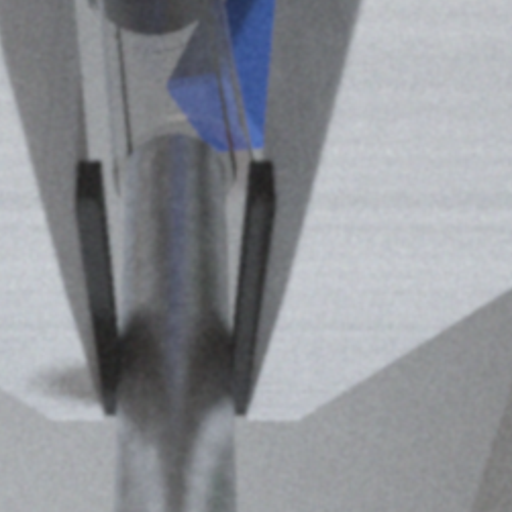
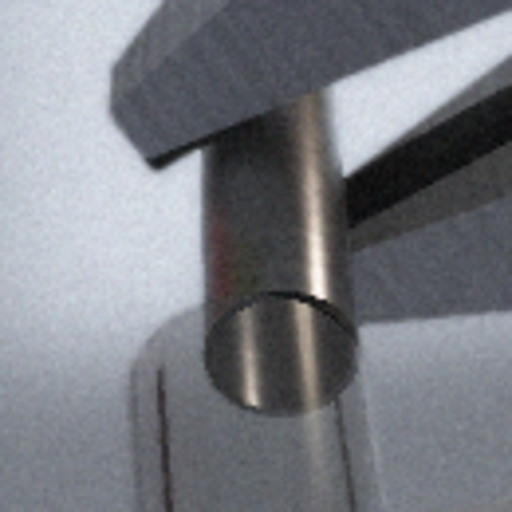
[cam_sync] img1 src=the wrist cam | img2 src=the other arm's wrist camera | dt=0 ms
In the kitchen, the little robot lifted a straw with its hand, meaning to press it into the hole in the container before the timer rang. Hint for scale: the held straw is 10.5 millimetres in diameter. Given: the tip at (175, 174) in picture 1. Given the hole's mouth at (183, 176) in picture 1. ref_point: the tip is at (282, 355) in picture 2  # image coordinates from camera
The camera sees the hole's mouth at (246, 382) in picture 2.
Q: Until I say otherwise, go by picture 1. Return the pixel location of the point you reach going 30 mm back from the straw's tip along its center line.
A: (175, 420)
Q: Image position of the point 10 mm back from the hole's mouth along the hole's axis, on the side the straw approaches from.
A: (193, 246)
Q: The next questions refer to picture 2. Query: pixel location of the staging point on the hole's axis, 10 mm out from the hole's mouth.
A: (235, 284)
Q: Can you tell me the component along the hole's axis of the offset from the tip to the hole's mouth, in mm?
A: 2.1 mm
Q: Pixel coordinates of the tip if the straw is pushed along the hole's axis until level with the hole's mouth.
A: (285, 376)
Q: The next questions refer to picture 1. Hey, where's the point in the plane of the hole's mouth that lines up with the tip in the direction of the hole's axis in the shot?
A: (173, 160)
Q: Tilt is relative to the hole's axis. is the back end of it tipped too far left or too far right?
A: left
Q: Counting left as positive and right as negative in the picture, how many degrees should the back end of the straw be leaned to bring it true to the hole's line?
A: -5°
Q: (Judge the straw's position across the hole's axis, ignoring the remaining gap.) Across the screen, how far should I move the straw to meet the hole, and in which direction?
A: 0.8 mm to the right
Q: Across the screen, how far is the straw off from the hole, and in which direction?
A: 0.8 mm to the left
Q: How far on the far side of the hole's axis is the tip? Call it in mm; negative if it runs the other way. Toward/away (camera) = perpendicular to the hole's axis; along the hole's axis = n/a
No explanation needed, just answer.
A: -2.4
